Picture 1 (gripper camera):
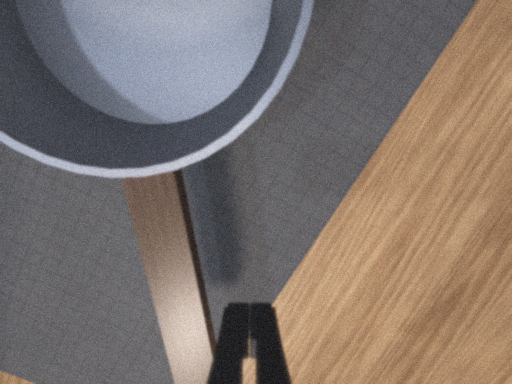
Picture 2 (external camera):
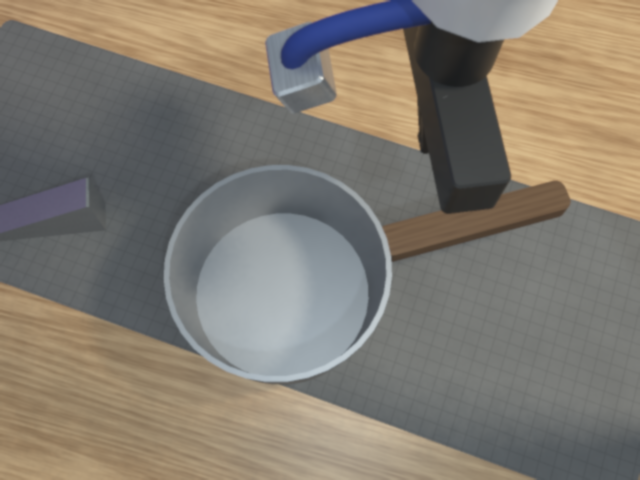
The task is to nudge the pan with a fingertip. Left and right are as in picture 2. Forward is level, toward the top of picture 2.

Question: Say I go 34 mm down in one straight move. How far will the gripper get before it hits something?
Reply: All the way
